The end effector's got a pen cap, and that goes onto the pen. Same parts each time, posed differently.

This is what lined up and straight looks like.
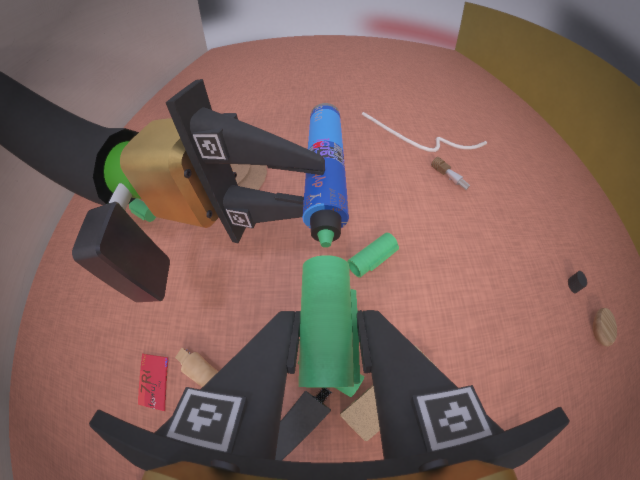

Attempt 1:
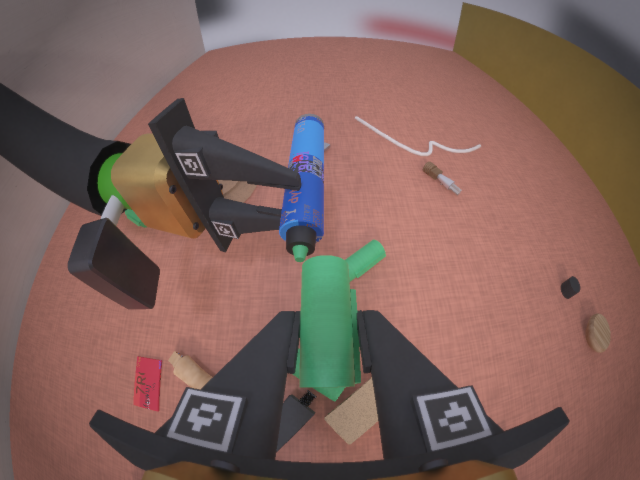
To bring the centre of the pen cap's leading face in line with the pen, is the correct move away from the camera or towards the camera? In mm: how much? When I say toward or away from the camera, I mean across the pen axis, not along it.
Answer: 7.7 mm away

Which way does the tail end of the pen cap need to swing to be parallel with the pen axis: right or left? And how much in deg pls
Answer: 1 degree left

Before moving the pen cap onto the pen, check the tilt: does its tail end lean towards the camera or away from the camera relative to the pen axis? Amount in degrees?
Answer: 0 degrees

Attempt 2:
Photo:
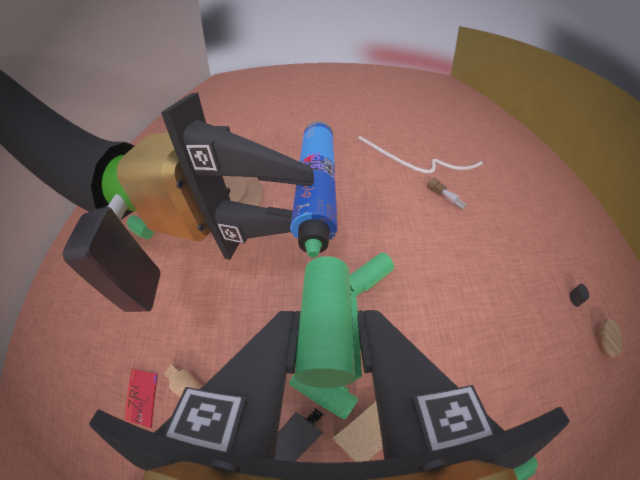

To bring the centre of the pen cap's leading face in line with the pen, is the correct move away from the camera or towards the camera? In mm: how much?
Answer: 6.4 mm towards

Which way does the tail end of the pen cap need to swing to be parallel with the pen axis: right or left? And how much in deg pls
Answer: 1 degree right

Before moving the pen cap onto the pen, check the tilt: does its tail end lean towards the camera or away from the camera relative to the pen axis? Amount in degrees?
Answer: 11 degrees towards

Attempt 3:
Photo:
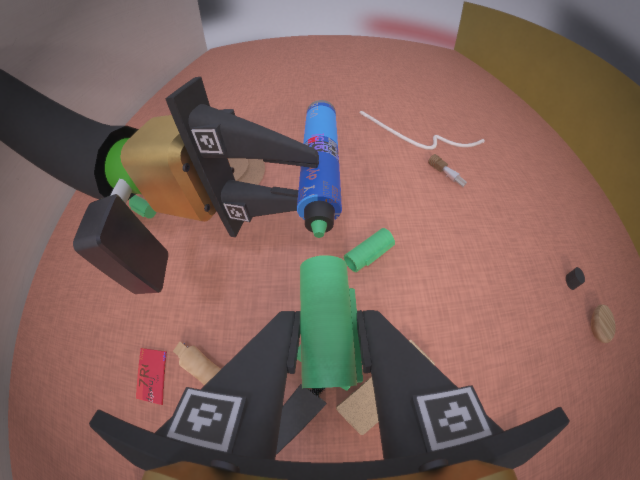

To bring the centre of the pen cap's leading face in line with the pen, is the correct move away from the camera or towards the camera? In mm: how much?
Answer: 0.1 mm away

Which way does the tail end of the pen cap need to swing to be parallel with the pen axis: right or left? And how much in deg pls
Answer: 3 degrees left

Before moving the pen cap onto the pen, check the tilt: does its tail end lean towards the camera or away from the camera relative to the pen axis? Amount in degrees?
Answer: 1 degree away

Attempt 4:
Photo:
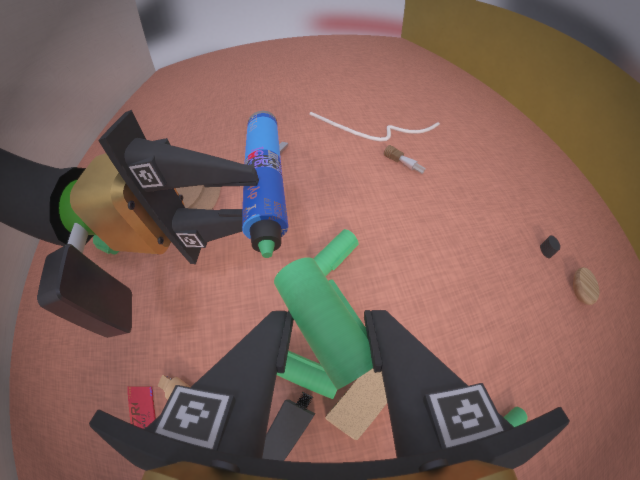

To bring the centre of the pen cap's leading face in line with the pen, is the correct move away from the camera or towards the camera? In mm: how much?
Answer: 1.4 mm away

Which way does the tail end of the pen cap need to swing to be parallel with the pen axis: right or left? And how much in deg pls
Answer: 21 degrees left

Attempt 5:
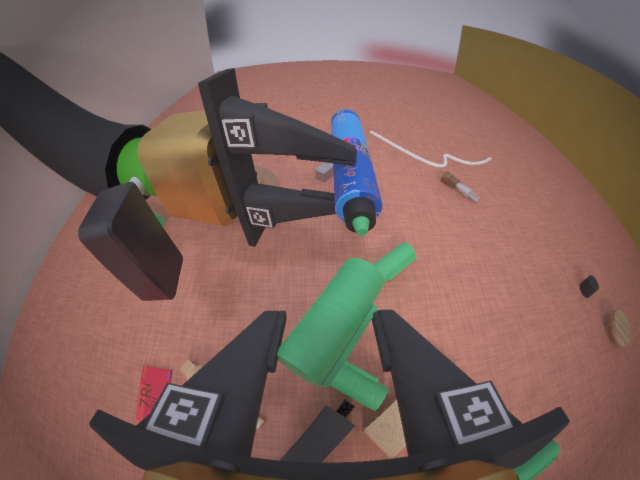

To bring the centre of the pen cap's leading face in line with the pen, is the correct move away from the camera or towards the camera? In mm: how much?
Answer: 11.8 mm towards

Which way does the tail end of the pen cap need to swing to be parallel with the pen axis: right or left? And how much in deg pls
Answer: 32 degrees right

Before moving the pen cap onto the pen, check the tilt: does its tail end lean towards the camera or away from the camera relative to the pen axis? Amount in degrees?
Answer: 8 degrees towards

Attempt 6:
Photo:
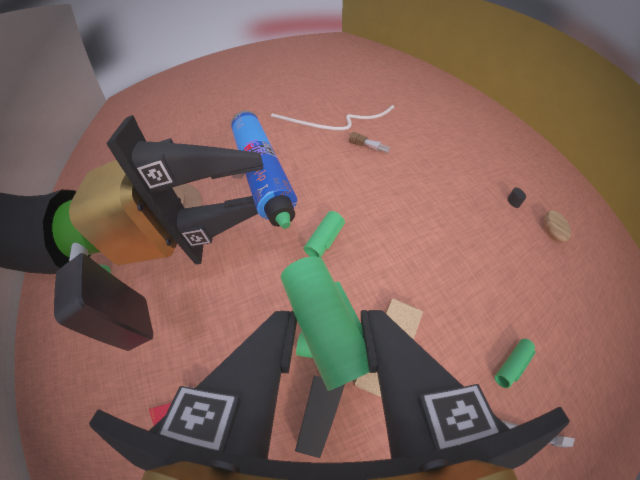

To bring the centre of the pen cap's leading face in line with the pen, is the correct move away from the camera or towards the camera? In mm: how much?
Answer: 3.5 mm away

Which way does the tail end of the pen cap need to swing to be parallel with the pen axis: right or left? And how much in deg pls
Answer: 0 degrees

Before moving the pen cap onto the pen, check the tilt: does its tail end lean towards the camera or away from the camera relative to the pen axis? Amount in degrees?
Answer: 0 degrees

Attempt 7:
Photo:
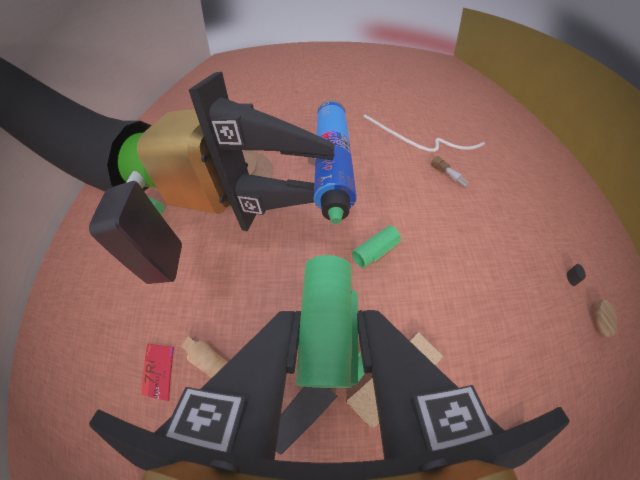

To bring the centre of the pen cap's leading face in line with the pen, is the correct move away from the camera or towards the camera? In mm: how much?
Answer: 0.5 mm towards

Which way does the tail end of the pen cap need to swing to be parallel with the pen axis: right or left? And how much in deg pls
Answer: 2 degrees right

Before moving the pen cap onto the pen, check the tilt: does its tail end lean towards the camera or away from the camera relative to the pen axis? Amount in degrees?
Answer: 0 degrees
